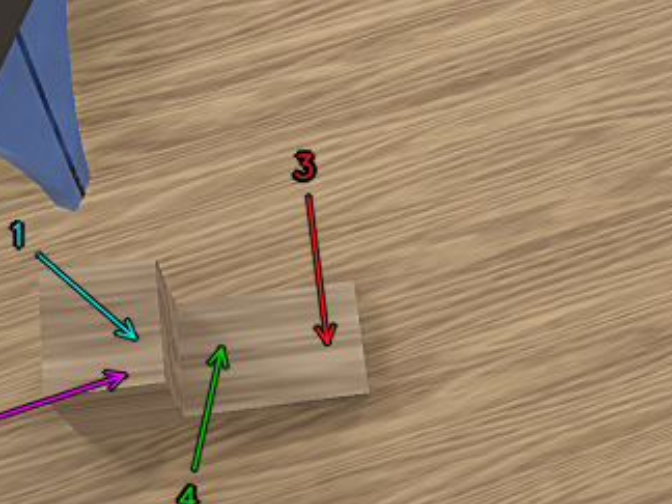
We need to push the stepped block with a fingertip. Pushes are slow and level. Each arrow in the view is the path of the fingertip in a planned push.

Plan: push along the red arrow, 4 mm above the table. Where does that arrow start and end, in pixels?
From [308, 196] to [327, 342]

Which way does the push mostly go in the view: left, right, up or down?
down

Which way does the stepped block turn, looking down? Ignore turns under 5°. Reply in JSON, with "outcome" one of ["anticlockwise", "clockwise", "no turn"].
{"outcome": "clockwise"}
